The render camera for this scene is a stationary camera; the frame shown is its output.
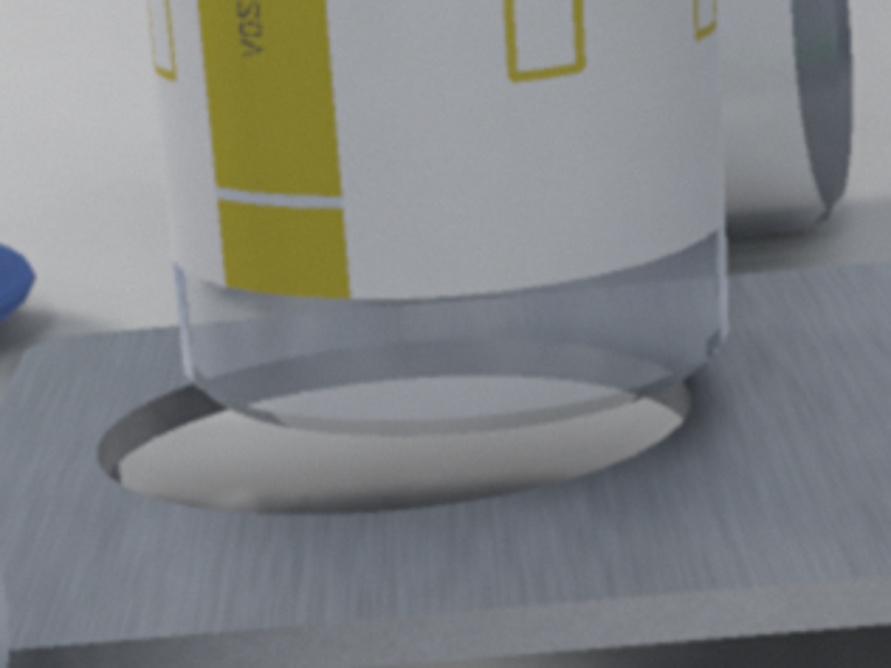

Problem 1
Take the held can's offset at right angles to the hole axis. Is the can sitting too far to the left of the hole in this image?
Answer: No

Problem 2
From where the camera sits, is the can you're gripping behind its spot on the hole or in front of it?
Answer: Behind

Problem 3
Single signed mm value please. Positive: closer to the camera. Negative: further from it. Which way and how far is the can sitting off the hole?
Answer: -9.2
